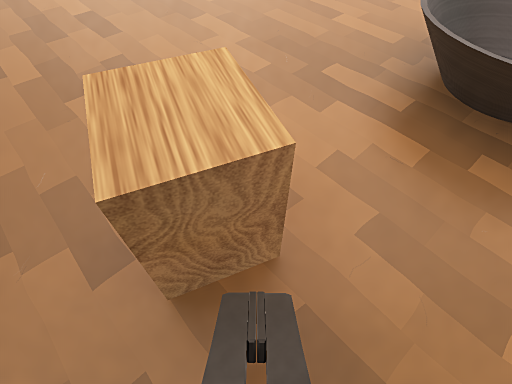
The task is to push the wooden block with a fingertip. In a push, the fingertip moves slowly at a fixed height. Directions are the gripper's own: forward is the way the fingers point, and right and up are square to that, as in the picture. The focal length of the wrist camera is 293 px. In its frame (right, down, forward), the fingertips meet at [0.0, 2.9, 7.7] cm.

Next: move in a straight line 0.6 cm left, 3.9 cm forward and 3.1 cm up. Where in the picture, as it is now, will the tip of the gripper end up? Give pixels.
[240, 162]

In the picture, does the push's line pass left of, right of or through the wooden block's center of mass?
Right of it

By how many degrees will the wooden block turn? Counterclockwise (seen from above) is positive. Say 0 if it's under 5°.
28

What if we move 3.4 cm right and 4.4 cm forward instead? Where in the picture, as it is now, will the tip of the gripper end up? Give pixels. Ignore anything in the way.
[341, 235]

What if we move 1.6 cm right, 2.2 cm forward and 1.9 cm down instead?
[301, 311]
